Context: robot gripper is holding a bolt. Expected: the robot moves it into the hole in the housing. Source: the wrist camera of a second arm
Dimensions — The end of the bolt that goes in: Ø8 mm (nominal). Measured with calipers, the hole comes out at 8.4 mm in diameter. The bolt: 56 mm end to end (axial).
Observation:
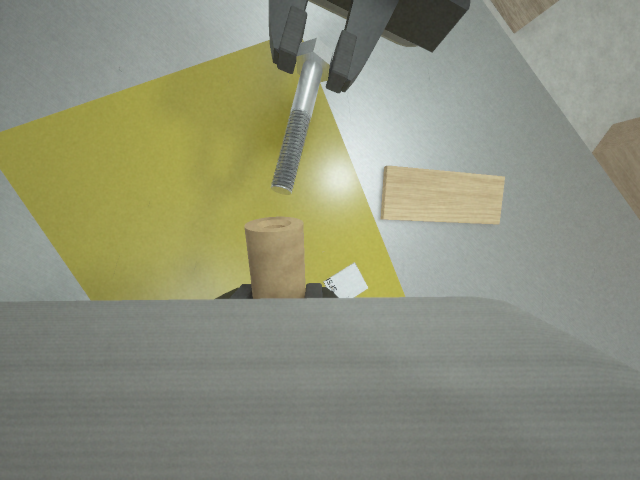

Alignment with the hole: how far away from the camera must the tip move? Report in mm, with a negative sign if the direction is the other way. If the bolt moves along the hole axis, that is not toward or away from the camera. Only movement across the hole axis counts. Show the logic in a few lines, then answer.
Tip at (281, 190), hole at (274, 223)
Gap along the axis ≈ 10.6 mm
Pushed straight in, it lands at (283, 220)
Its miss has a component of 2.8 px farther from the camera
Scale that way ≈ 0.71 px/mm
Offset = 2.8 / 0.71 = 3.9 mm
Final answer: -3.9
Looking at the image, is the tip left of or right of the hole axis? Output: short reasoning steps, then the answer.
Tip at (281, 190), hole at (274, 223)
Gap along the axis ≈ 10.6 mm
Pushed straight in, it lands at (283, 220)
Its miss has a component of 8.8 px right
Scale that way ≈ 2.83 px/mm
Offset = 8.8 / 2.83 = 3.1 mm
Final answer: right
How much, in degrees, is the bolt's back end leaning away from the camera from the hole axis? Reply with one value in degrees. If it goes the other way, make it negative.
25
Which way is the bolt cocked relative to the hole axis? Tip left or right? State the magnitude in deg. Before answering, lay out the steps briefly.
Tip at (281, 190)
50 mm back along its center line: (313, 67)
If it were straight, that would be at (269, 9)
The difference has a component of 46.5 px right
At about 3.04 px/mm, that's 46.5 / 3.04 = 15.3 mm
Its back end leans asin(15.3 / 50) = 18° that way, so its tip points left
Final answer: left, 18 degrees
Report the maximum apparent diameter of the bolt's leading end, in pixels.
22 px
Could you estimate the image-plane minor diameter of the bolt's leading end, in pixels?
7 px
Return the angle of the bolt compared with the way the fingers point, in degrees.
0 degrees
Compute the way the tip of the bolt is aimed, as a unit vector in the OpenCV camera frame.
[-0.22, 0.97, -0.13]
